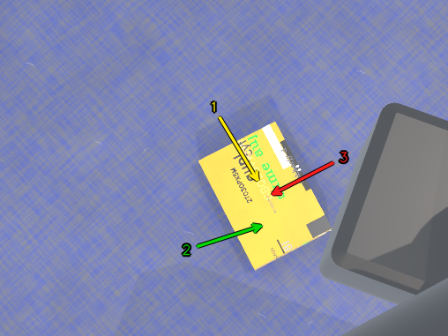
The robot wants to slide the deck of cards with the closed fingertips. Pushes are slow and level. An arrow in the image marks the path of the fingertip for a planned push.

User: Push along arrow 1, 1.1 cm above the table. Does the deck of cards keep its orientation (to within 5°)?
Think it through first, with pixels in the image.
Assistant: The push goes from (219, 117) to (257, 179).
In the image, it goes mostly down.
The center of mass is at (265, 196).
The push's line passes through the center of mass.
Pushing down, through the center of mass, slides it with almost no turn.
Answer: Yes.
